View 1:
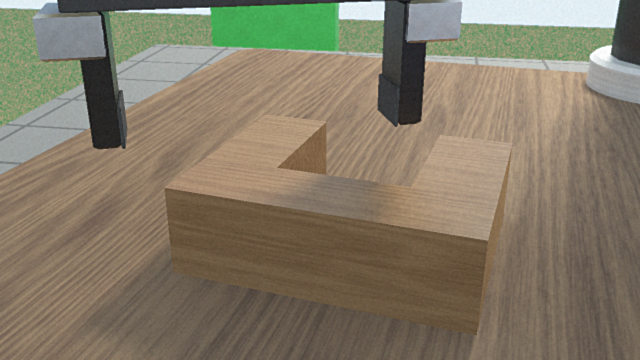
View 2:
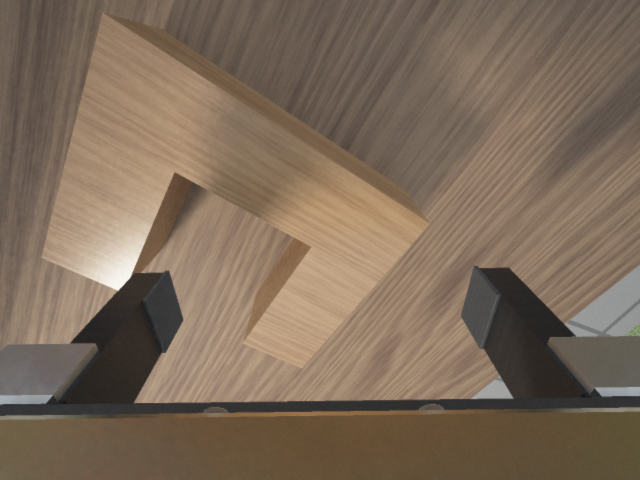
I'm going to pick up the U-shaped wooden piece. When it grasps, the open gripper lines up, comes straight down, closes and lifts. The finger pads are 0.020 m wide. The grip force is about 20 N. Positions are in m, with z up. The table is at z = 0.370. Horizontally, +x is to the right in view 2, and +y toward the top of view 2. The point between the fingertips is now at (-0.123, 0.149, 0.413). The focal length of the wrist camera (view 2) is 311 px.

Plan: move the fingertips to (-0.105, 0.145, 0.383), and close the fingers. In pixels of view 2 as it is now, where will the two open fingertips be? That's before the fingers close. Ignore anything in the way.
(251, 258) and (476, 255)

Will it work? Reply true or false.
true

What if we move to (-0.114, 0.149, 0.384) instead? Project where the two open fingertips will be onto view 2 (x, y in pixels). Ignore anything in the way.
(227, 250) and (457, 247)

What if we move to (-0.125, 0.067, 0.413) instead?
(212, 443) and (420, 440)

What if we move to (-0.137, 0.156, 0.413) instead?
(125, 278) and (424, 274)

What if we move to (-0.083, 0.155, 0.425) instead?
(300, 306) and (633, 301)

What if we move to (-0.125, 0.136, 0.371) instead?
(215, 261) and (415, 258)

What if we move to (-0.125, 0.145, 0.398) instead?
(190, 279) and (441, 275)
